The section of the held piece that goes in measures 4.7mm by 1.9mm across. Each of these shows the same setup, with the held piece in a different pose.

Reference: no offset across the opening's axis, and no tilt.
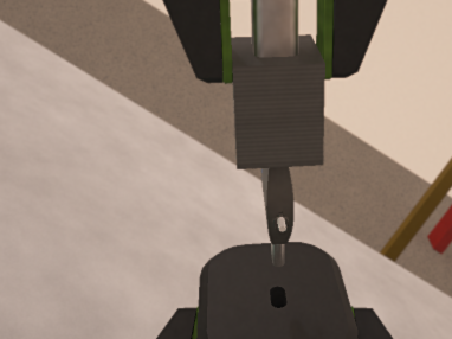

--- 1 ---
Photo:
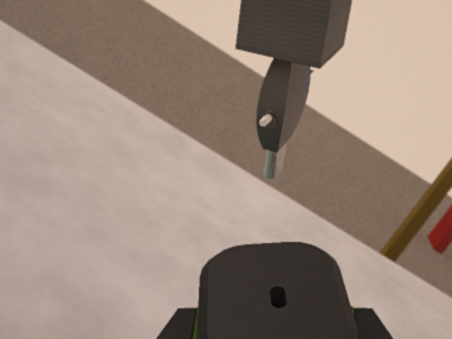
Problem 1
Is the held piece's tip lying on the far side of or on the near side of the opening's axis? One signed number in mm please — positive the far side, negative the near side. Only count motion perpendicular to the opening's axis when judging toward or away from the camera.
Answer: 2
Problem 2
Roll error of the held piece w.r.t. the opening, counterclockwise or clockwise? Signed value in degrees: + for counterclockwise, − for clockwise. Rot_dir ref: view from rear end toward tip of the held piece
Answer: -24

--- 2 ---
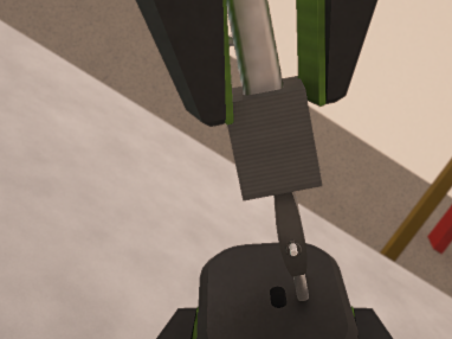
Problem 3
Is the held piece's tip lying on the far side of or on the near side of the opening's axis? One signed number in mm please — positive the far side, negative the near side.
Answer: 0
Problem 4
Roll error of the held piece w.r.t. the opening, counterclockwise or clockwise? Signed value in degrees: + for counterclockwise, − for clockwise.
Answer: -2

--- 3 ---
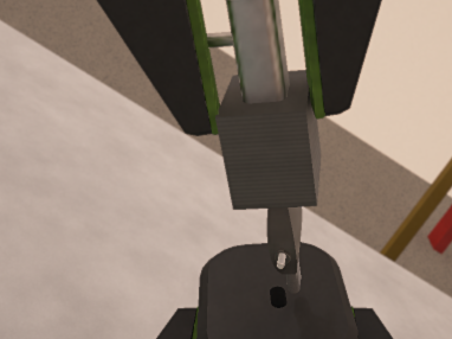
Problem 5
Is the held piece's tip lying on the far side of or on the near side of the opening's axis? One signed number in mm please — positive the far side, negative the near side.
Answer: 0
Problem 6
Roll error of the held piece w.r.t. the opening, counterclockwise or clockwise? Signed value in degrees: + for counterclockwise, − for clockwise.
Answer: -11
